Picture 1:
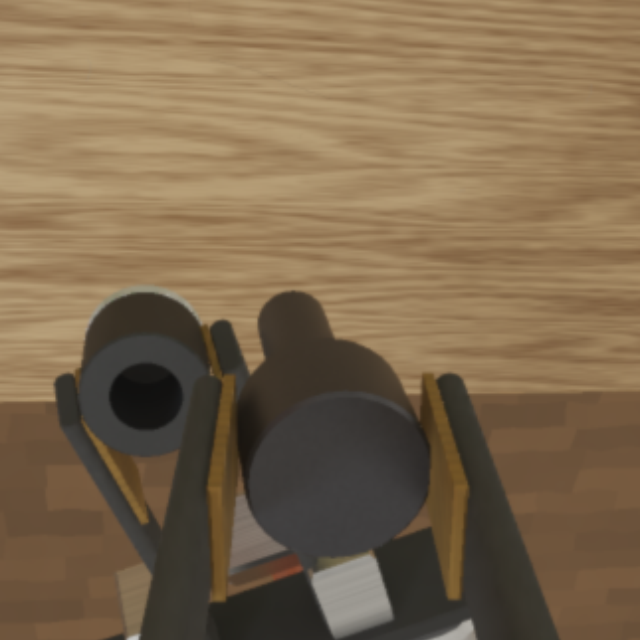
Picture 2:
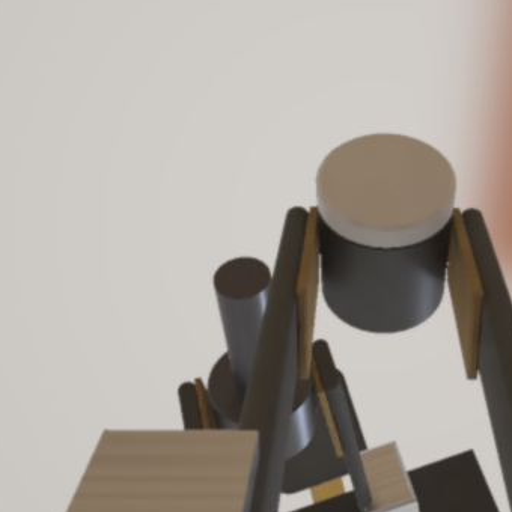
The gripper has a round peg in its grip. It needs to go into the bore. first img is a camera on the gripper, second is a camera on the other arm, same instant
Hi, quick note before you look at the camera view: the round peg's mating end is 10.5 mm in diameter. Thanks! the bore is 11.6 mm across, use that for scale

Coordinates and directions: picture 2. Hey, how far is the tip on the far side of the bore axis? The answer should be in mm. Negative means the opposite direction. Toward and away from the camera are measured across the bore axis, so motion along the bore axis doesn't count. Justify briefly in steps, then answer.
Picture 2: tip at [242, 277], bore at [382, 284]
Picture 1: tip at [291, 323], bore at [146, 397]
Let g be the gap along the axis, d the offset away from picture 2's camera, and s the offset to the right in picture 2
s ≈ -24.7 mm
In picture 2 it looks -0.5 mm out along the axis: 0.63 g - 0.77 d - 0.1 s = -0.5
In picture 1 it looks -10.9 mm out along the axis: 0.39 g - 0.89 d + 0.23 s = -10.9
Solving: g = 5.3 mm, d = 8.2 mm
Answer: 8.2
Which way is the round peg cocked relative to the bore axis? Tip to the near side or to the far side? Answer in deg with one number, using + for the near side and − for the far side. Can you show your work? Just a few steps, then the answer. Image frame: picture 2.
Tip at [242, 277]
20 mm back along its center line: [254, 345]
If it were straight, that would be at [252, 341]
The difference has a component of 4.4 px to the near side
At about 4.16 px/mm, that's 4.4 / 4.16 = 1.1 mm
Its rear end leans asin(1.1 / 20) = 3° that way, so its tip points to the far side
Answer: -3
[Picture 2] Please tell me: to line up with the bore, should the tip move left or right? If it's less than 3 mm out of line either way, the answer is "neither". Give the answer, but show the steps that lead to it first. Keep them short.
Tip at [242, 277], bore at [382, 284]
Gap along the axis ≈ 5.1 mm
Pushed straight in, it lands at [239, 259]
Its miss has a component of 141.7 px left
Scale that way ≈ 5.74 px/mm
Offset = 141.7 / 5.74 = 24.7 mm
Answer: Right
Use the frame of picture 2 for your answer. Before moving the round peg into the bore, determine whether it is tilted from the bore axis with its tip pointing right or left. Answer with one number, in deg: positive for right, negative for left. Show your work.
Tip at [242, 277]
20 mm back along its center line: [254, 345]
If it were straight, that would be at [252, 341]
The difference has a component of 1.8 px right
At about 5.1 px/mm, that's 1.8 / 5.1 = 0.4 mm
Its rear end leans asin(0.4 / 20) = 1° that way, so its tip points left
Answer: -1
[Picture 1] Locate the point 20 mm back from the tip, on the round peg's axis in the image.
[309, 379]
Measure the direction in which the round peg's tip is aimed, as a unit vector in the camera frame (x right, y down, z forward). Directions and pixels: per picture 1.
[-0.12, -0.46, 0.88]
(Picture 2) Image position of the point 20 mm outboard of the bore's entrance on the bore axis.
[380, 350]
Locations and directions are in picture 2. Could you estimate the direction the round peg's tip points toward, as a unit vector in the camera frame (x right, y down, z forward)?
[-0.01, -0.72, -0.70]
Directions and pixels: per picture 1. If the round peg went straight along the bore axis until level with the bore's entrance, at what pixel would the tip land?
[287, 312]
